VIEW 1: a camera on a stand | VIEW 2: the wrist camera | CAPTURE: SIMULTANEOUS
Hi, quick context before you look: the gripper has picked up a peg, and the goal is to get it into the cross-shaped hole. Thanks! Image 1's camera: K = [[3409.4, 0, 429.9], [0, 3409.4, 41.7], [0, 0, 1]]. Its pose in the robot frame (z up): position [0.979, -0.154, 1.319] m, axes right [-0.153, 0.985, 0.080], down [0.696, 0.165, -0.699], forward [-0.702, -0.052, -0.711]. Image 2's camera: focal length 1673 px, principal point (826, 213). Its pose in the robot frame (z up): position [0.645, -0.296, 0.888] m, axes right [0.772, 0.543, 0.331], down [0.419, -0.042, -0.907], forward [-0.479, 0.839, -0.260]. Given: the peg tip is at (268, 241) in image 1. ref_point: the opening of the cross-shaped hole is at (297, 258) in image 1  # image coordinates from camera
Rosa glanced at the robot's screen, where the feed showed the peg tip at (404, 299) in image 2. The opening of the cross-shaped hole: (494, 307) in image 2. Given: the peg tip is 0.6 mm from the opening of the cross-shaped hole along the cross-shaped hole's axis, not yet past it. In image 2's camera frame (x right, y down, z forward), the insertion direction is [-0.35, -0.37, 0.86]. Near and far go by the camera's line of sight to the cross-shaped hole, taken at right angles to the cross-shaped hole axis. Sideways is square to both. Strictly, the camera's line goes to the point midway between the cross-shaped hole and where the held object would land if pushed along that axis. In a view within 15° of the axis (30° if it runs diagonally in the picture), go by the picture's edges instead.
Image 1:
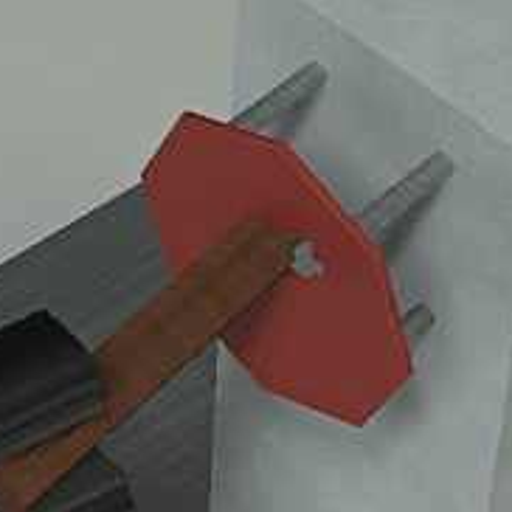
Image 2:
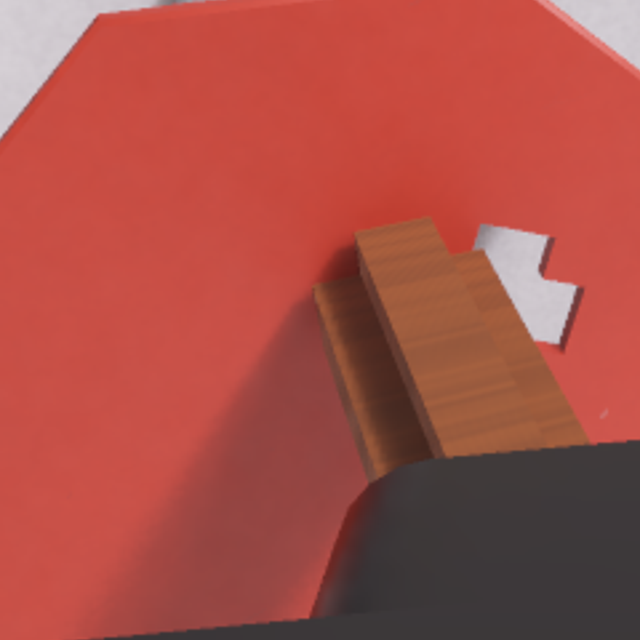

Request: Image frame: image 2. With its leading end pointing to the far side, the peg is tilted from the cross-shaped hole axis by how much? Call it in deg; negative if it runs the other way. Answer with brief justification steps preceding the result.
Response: Leading end at (404, 299)
20 mm back along its center line: (466, 440)
If it were straight, that would be at (447, 431)
The difference has a component of 15.7 px to the far side
At about 13.54 px/mm, that's 15.7 / 13.54 = 1.2 mm
Its back end leans asin(1.2 / 20) = 3° that way, so its leading end points to the near side
Answer: -3
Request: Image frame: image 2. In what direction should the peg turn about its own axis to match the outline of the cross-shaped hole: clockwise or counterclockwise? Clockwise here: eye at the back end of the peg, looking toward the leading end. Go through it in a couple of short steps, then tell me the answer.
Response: Across its leading end, its midline runs from (317, 318) to (487, 280)
Matched to the cross-shaped hole, that would run from (319, 287) to (484, 310)
So it's rolled about 23° counterclockwise
Answer: clockwise
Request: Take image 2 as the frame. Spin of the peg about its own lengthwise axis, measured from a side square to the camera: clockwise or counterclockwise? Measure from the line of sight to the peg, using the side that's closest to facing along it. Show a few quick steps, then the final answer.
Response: Across its leading end, its midline runs from (317, 318) to (487, 280)
Square to the camera, that would run from (322, 333) to (483, 265)
So it's rolled about 12° clockwise
Answer: clockwise
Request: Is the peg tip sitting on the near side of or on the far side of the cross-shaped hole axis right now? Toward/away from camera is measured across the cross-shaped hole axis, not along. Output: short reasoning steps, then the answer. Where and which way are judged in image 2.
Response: Image 2: leading end at (404, 299), cross-shaped hole at (494, 307)
Image 1: leading end at (268, 241), cross-shaped hole at (297, 258)
Let g be the gap along the axis, d the offset away from image 2's camera, and s the offset to the right in image 2
s ≈ -5.9 mm
In image 2 it looks -3.2 mm out along the axis: 0.46 g + 0.89 d + 0.04 s = -3.2
In image 1 it looks 2.4 mm out along the axis: 0.86 g + 0.23 d - 0.45 s = 2.4
Solving: g = 0.7 mm, d = -3.7 mm
Answer: near side
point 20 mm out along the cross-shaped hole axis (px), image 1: (222, 317)
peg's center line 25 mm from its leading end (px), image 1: (180, 321)
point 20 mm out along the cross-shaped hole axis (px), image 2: (551, 436)
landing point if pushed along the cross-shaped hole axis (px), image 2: (403, 295)
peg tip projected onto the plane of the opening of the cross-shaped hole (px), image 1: (270, 239)
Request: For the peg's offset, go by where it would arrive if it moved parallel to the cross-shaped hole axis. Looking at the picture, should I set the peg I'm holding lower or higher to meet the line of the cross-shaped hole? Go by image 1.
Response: lower
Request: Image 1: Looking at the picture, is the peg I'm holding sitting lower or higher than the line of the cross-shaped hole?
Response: higher
